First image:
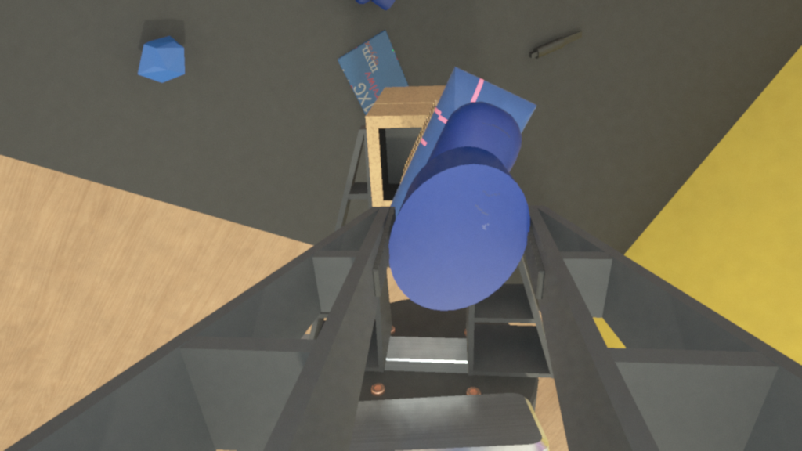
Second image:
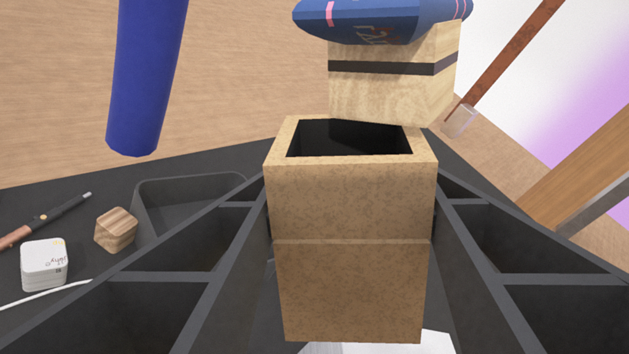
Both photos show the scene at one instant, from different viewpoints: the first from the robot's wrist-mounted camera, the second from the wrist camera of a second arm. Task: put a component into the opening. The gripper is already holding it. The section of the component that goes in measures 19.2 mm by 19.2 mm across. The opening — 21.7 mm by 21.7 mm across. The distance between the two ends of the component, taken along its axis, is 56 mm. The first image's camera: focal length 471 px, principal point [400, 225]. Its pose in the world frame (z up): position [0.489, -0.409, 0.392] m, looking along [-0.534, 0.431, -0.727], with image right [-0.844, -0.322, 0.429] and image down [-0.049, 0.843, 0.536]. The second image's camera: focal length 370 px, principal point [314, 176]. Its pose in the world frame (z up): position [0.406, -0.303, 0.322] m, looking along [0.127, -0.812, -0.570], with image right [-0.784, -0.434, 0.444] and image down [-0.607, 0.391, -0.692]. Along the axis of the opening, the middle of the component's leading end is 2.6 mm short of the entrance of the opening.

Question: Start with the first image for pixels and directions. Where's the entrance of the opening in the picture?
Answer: [419, 165]
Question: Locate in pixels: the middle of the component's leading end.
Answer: [452, 147]
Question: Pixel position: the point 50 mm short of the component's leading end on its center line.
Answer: [456, 226]
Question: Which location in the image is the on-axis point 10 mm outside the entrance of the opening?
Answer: [416, 178]
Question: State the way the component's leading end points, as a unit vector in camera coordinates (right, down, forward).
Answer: [0.09, -0.42, 0.90]
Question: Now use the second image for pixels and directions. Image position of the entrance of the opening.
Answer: [347, 134]
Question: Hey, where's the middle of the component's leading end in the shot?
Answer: [393, 111]
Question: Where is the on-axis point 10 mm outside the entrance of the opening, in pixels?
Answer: [346, 82]
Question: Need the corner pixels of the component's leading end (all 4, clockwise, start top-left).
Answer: [332, 117], [368, 98], [449, 105], [426, 128]
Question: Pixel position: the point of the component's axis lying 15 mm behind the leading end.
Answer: [397, 32]
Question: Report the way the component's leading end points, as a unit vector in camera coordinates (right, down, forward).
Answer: [0.04, 0.91, 0.41]
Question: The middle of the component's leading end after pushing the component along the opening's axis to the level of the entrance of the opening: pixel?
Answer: [392, 123]
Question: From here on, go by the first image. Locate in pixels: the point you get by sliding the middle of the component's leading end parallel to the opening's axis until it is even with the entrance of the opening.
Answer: [452, 144]
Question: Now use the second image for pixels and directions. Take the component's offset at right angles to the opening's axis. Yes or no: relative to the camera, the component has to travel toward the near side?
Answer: Yes
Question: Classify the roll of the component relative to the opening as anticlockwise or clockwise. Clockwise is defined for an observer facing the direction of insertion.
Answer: Clockwise
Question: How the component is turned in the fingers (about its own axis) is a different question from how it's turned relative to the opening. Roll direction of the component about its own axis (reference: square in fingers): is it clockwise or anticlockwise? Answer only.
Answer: Clockwise
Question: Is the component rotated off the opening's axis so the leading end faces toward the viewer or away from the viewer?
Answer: Toward
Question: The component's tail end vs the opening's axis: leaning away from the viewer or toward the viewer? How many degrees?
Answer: Away, 2°
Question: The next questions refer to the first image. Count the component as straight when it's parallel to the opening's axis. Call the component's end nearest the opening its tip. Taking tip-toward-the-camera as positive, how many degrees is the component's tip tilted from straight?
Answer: -2 degrees
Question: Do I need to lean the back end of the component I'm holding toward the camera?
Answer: No.
